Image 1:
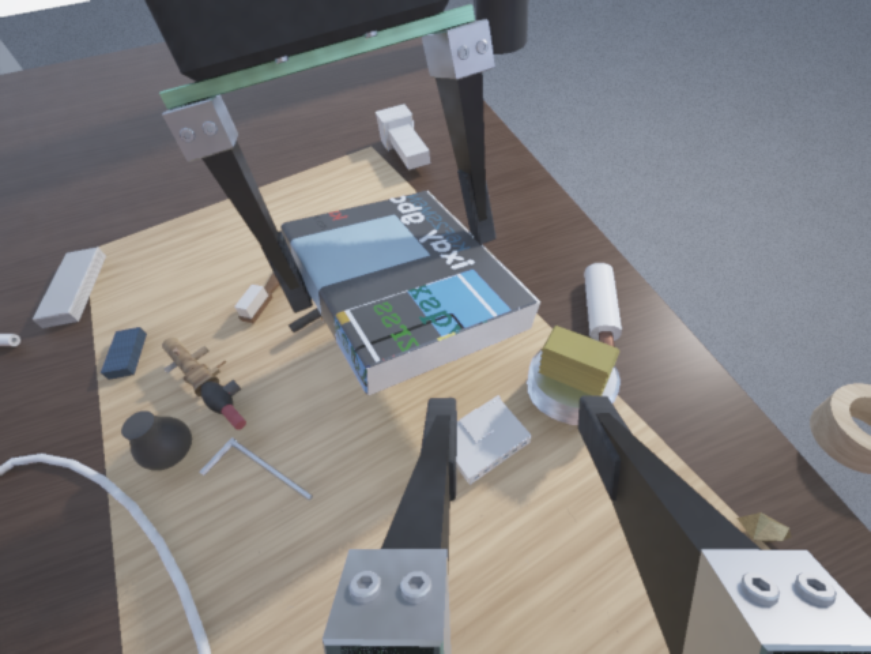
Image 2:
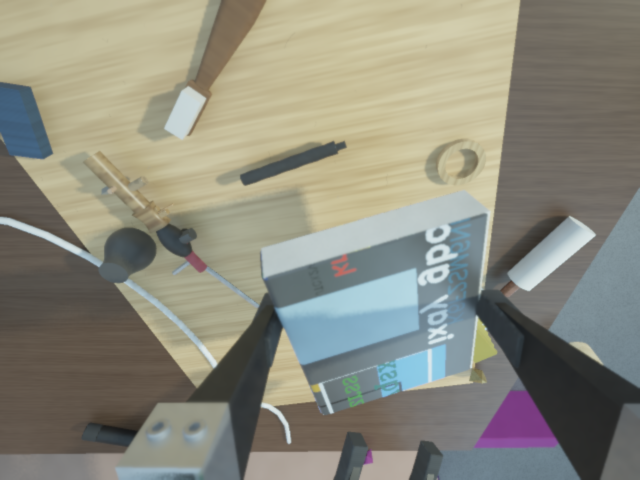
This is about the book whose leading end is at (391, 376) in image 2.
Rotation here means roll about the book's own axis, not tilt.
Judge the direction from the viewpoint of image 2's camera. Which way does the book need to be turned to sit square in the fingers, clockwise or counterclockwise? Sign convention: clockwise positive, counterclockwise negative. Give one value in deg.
13

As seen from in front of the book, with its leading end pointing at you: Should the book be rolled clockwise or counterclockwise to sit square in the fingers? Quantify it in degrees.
counterclockwise, 13 degrees

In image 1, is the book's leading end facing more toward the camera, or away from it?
toward

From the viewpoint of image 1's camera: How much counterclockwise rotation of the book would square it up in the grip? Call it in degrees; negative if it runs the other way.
13

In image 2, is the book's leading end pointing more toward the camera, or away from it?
away
